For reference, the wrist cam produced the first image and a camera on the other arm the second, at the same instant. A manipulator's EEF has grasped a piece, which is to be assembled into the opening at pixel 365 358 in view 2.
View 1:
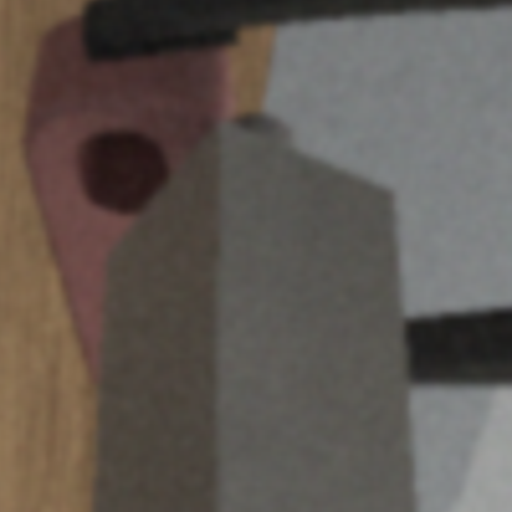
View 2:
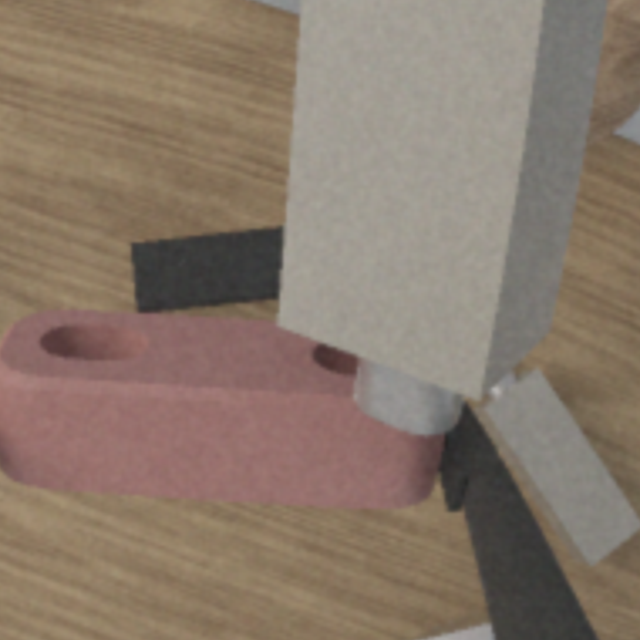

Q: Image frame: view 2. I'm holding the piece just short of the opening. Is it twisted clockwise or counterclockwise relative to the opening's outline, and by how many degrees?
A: Clockwise, 36 degrees.
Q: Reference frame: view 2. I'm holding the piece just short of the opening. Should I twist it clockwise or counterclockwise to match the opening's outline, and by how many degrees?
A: Counterclockwise, 36 degrees.
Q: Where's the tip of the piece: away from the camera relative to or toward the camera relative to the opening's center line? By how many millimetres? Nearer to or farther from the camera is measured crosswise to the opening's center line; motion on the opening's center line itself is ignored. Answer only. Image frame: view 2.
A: 13.6 mm toward
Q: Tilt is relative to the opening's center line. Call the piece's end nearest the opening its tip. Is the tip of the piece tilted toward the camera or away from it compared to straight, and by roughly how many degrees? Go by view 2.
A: Away from the camera, 2°
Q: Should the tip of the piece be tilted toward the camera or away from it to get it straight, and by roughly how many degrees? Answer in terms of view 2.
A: Toward the camera, 2°
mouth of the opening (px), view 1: (123, 173)
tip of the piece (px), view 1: (246, 150)
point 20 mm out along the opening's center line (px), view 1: (110, 308)
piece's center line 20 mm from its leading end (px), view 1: (246, 288)
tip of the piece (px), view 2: (406, 409)
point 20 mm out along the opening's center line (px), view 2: (383, 216)
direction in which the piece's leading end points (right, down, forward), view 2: [-0.05, 0.87, 0.48]
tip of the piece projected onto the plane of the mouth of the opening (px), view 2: (405, 414)
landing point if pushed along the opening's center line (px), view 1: (246, 146)
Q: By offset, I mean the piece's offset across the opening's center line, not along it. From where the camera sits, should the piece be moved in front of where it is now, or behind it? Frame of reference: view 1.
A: behind
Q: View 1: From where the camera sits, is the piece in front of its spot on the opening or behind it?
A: in front
